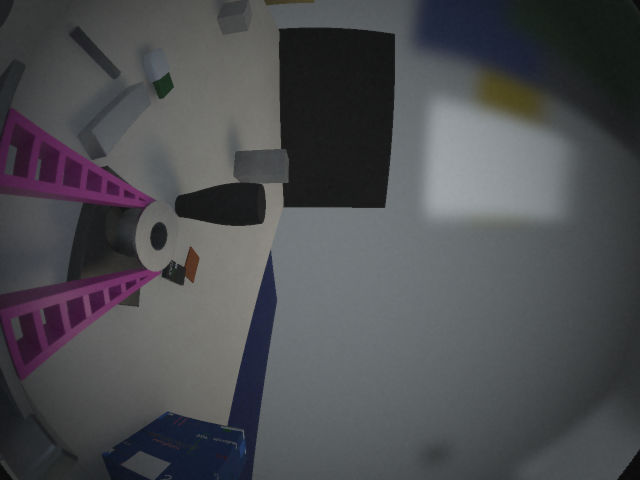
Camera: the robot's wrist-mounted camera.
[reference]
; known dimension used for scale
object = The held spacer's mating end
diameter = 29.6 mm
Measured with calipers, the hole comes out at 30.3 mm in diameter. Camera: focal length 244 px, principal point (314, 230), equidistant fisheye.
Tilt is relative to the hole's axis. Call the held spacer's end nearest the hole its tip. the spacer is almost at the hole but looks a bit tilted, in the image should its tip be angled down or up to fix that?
its tip should be angled down.
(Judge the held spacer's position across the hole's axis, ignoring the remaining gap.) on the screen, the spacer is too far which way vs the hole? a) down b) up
a
